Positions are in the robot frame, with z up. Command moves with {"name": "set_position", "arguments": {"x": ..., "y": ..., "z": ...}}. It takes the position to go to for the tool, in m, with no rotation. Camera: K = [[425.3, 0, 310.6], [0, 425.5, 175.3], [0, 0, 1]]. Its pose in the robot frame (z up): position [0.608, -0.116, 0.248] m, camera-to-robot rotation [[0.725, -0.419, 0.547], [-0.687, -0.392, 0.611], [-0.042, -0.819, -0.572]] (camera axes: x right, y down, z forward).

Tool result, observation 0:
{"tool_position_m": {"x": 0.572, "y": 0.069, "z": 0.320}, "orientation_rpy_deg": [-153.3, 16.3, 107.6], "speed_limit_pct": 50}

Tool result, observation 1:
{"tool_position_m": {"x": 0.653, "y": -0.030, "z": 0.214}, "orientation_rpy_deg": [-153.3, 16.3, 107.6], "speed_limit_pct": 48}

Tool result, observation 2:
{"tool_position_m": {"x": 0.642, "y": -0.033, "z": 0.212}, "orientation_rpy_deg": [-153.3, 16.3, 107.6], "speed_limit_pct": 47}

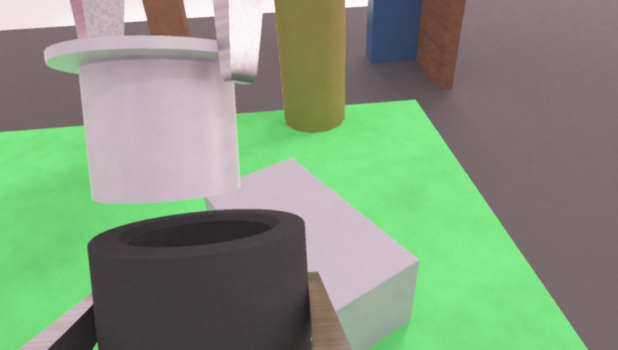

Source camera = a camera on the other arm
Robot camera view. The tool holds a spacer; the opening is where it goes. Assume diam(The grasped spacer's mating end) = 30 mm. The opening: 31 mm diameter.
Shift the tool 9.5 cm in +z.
{"name": "set_position", "arguments": {"x": 0.642, "y": -0.033, "z": 0.307}}

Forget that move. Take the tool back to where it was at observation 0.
{"name": "set_position", "arguments": {"x": 0.572, "y": 0.069, "z": 0.320}}

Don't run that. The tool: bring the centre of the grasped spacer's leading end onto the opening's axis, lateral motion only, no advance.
{"name": "set_position", "arguments": {"x": 0.648, "y": -0.035, "z": 0.211}}
